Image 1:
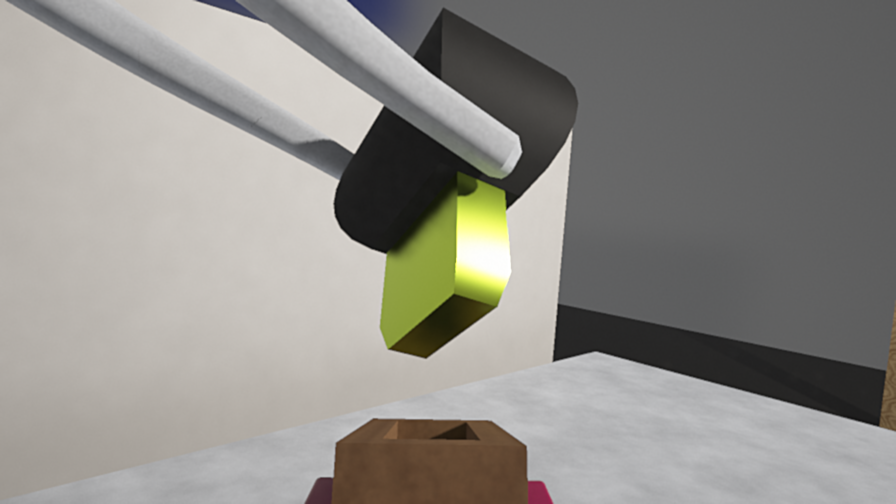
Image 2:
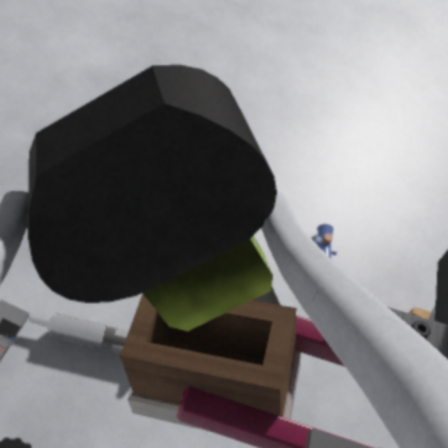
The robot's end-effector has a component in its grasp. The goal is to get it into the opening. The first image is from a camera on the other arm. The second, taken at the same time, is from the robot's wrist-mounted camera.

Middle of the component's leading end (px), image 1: [438, 329]
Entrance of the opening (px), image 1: [432, 428]
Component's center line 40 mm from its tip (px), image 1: [442, 151]
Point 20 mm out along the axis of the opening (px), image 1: [434, 305]
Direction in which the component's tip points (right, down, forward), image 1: [-0.01, 0.81, -0.58]
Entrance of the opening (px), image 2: [208, 331]
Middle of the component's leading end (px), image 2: [225, 300]
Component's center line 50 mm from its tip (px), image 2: [119, 152]
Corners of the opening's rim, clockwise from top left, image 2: [159, 300], [272, 321], [262, 365], [144, 341]
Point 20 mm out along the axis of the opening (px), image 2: [201, 287]
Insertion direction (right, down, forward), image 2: [0.15, 0.65, 0.74]
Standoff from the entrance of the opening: 15.3 mm
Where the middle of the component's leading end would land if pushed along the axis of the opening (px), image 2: [228, 333]
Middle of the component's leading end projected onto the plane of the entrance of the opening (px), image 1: [436, 432]
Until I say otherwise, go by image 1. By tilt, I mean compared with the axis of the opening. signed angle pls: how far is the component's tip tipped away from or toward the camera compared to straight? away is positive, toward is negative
-21.5°
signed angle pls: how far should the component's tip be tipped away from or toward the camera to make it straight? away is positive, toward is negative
+21.5°
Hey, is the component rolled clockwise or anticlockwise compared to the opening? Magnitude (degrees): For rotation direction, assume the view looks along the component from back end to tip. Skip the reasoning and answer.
Anticlockwise, 28.5°
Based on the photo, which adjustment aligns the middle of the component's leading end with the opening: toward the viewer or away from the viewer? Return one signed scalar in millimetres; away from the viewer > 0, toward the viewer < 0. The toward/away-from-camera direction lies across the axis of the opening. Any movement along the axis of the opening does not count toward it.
5.2
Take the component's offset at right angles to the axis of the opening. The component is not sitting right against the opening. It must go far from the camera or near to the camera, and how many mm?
Far from the camera, by 5.2 mm.
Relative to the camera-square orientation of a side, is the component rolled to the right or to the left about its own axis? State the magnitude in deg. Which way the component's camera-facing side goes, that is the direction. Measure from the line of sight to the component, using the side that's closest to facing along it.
Right, 29.0°
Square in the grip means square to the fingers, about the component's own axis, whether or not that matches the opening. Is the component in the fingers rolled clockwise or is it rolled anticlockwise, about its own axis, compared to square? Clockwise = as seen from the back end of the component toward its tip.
Anticlockwise
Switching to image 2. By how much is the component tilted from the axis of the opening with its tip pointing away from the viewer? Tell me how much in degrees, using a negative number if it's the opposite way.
-7.8
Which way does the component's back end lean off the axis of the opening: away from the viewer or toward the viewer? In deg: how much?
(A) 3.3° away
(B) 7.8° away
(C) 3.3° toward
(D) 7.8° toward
B
